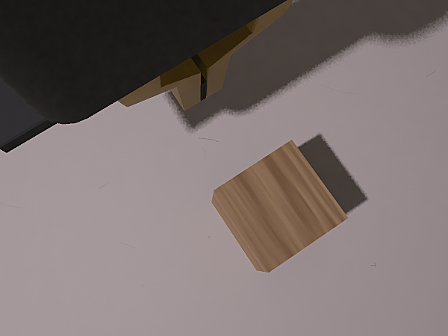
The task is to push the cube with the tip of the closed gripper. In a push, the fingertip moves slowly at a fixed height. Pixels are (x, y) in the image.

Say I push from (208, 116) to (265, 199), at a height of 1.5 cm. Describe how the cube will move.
It slides along with almost no turn.
